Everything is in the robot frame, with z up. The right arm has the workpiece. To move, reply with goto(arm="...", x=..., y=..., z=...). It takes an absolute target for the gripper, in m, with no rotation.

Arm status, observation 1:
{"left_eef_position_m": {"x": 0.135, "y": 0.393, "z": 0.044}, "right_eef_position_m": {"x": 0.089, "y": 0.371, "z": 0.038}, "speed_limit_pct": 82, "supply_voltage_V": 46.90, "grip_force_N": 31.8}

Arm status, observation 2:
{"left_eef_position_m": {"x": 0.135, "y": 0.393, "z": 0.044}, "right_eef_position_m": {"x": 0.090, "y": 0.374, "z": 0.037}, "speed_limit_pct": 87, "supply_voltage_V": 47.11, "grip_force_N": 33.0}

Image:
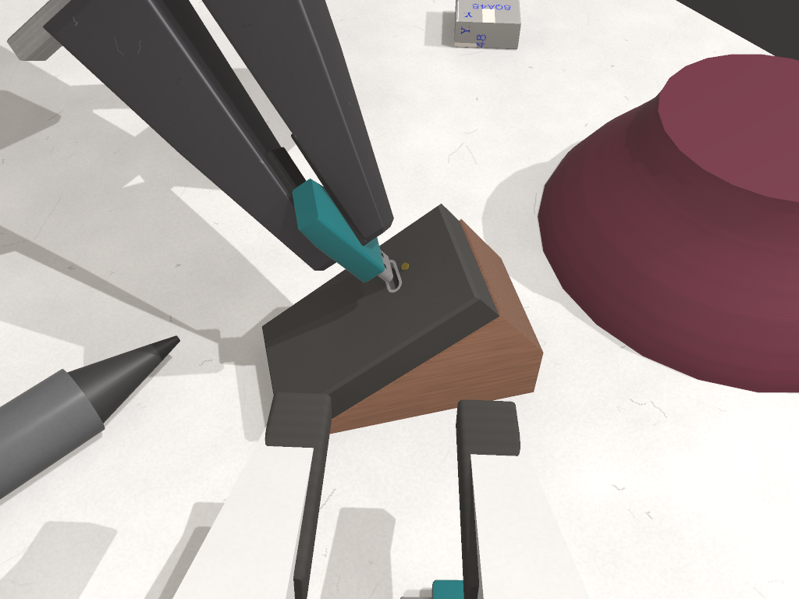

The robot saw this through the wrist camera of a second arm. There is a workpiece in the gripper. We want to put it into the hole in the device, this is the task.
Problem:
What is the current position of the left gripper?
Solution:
{"x": 0.135, "y": 0.393, "z": 0.044}
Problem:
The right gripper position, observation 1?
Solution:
{"x": 0.089, "y": 0.371, "z": 0.038}
